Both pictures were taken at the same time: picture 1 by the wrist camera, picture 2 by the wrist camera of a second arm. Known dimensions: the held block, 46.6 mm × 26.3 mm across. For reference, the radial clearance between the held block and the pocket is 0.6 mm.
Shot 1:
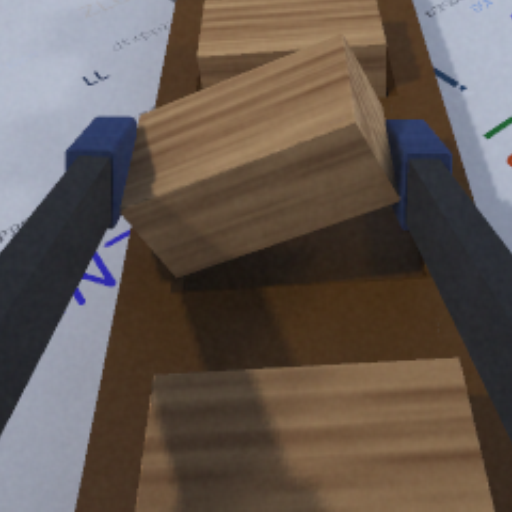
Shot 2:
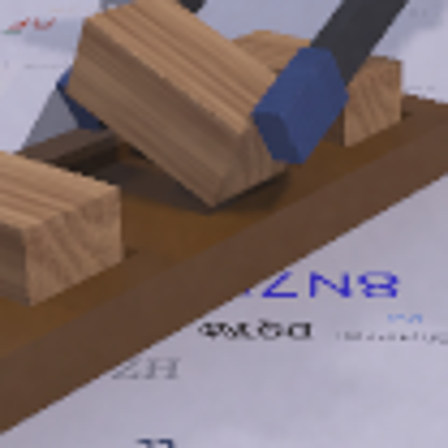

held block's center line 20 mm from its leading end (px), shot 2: (197, 62)
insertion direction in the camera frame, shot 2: [-0.02, 0.90, 0.43]
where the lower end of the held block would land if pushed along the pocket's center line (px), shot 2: (176, 171)
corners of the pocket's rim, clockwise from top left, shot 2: (52, 163), (130, 131), (281, 175), (207, 211)
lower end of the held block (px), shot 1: (284, 189)

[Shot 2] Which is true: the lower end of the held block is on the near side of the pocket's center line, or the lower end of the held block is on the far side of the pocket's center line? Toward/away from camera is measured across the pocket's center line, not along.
near side

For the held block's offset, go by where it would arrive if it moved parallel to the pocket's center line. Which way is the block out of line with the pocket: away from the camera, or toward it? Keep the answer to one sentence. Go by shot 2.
It is out of line toward the camera.
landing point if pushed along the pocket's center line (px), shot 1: (287, 222)

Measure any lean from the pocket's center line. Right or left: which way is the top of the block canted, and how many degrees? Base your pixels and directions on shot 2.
Right, 16 degrees

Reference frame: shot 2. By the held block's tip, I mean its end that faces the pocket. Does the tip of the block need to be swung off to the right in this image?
Yes.

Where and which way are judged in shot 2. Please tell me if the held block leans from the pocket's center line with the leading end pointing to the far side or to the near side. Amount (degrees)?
far side, 15°

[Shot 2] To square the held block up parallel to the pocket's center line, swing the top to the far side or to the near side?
far side
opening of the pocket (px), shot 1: (301, 221)
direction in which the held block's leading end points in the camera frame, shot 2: [-0.32, 0.73, 0.60]
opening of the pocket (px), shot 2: (166, 169)
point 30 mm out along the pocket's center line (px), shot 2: (162, 46)
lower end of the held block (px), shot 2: (174, 132)
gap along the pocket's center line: 9.7 mm
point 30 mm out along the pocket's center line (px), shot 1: (291, 111)
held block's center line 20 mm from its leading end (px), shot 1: (237, 122)

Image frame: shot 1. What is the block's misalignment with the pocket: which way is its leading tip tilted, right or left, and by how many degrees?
Right, 22 degrees

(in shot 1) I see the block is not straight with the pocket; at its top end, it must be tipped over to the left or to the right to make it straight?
It must be tipped to the right.
